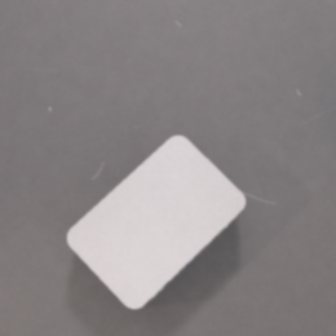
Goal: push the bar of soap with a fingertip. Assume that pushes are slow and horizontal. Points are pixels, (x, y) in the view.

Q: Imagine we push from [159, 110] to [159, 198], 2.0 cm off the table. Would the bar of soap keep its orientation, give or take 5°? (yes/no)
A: no
